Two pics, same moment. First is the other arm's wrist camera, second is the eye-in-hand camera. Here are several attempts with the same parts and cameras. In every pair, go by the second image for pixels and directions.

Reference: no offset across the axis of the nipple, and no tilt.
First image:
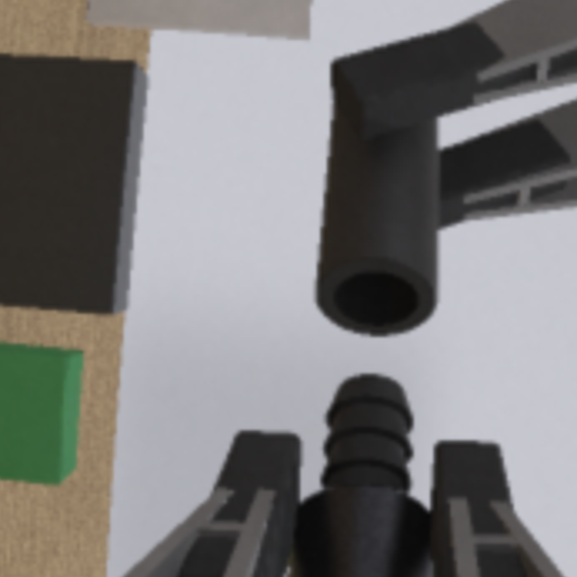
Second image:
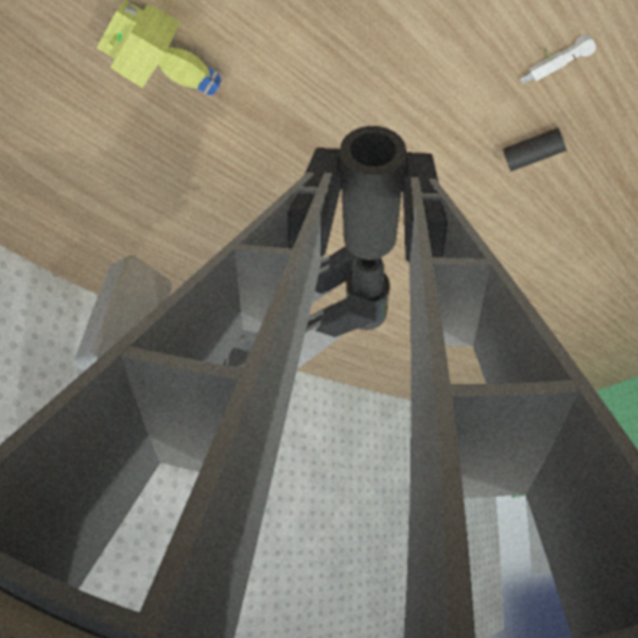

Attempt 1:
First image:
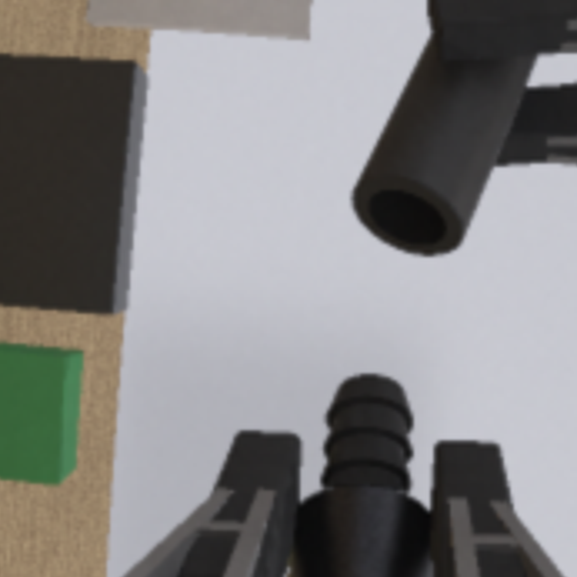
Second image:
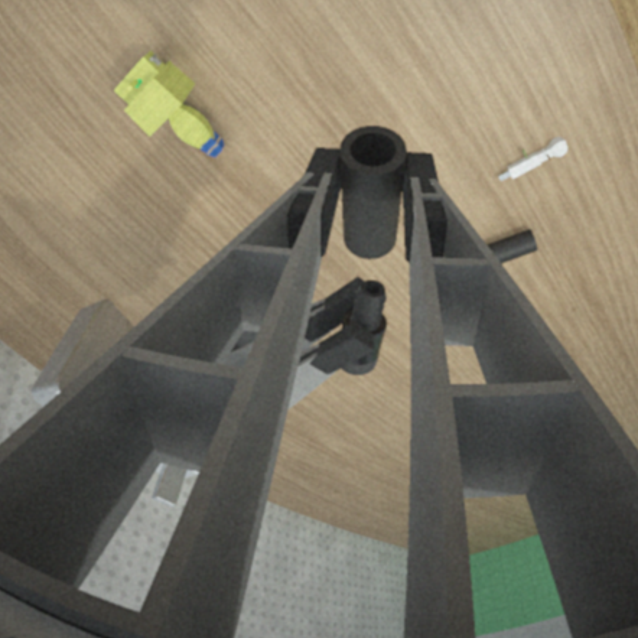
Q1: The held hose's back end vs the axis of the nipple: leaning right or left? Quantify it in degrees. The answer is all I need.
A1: left, 4°
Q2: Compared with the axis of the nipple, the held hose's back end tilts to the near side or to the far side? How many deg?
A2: near side, 19°
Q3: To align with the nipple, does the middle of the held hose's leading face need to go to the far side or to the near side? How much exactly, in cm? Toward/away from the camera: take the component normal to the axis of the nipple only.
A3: far side, 0.42 cm
